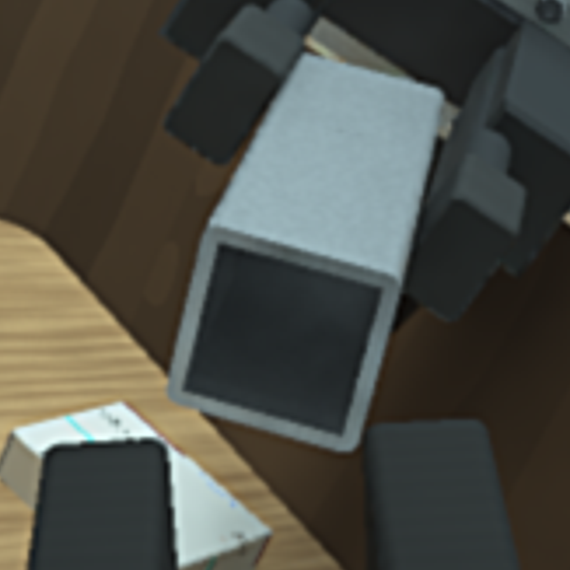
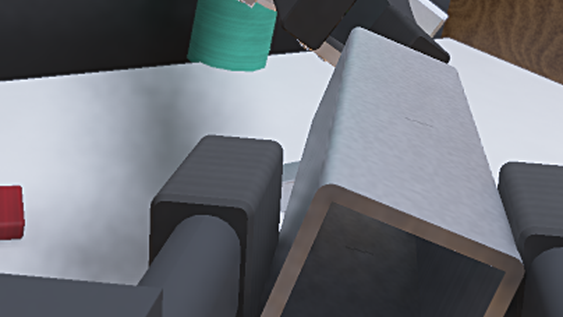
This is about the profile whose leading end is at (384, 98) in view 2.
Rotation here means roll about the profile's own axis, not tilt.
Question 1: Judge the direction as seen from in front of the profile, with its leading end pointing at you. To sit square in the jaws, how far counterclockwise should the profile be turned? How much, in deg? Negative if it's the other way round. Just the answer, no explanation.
-19.1
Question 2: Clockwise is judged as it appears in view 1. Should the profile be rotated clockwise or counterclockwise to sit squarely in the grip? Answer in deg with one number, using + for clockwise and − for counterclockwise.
19.1
